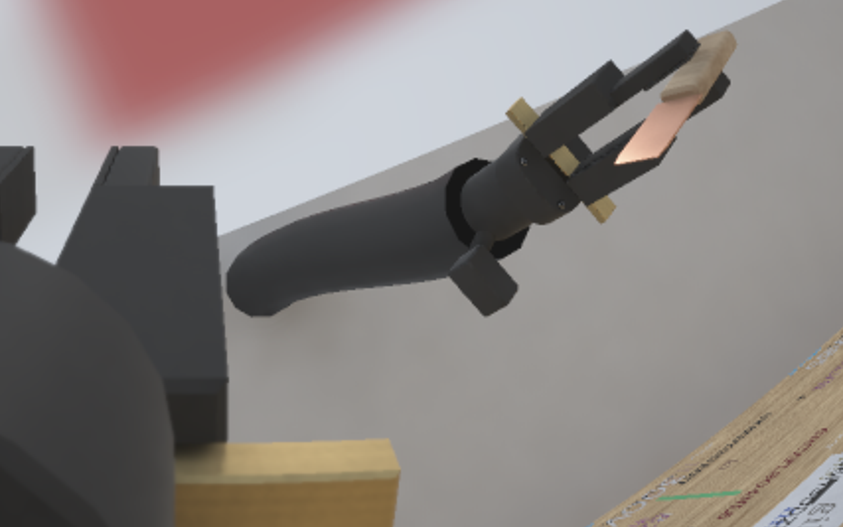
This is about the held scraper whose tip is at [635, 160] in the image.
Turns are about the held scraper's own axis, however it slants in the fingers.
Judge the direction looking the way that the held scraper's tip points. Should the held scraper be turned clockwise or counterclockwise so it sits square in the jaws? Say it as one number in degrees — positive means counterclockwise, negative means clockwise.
-17
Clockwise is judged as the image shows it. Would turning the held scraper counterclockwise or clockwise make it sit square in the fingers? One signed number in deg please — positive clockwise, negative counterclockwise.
-17
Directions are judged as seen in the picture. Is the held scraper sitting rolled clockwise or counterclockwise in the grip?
clockwise
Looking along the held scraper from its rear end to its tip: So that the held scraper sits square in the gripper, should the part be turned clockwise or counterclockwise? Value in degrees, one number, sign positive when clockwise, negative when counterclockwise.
17
